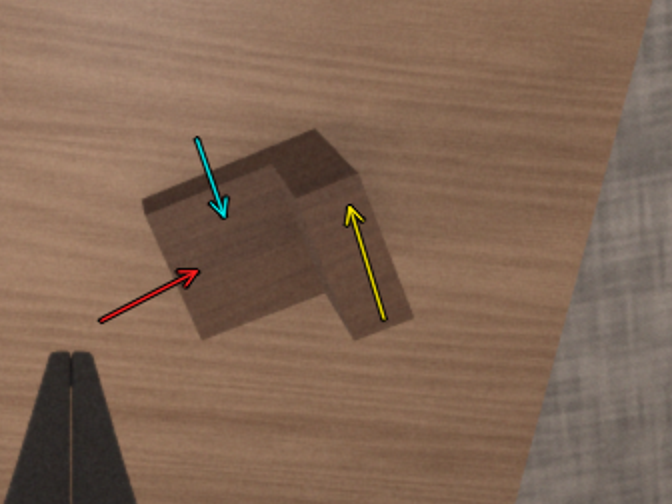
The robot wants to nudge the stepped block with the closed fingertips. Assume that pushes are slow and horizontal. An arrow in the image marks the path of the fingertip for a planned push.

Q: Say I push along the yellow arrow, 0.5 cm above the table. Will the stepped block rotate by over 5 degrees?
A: Yes
